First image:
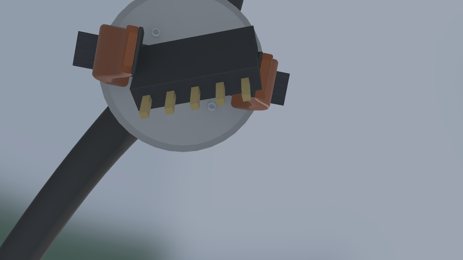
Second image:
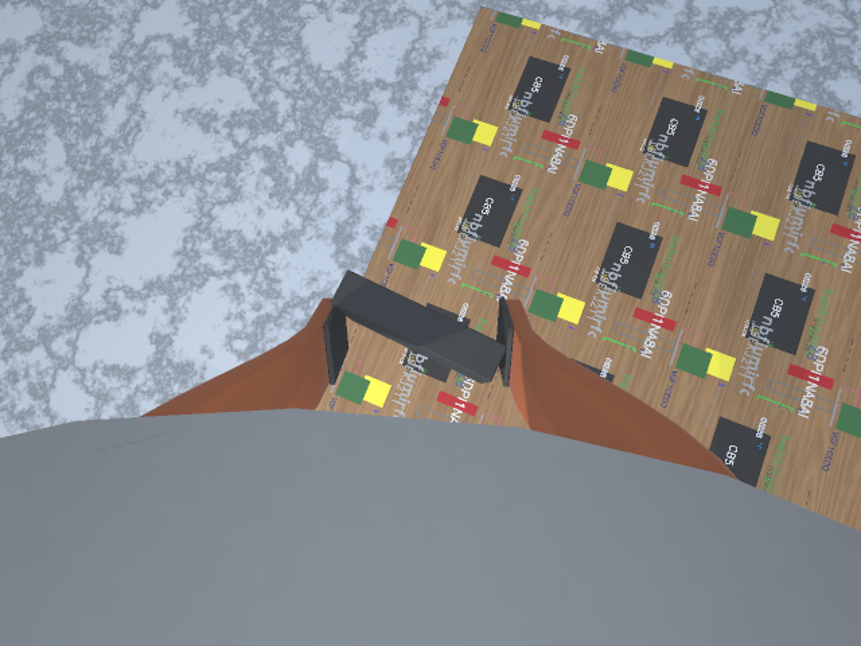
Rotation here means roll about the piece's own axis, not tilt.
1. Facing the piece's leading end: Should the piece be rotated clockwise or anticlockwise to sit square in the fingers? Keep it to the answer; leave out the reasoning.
clockwise
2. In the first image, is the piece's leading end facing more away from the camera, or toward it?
toward
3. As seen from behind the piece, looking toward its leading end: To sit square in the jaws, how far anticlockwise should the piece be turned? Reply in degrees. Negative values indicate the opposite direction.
25
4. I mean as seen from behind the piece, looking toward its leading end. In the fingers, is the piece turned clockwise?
yes
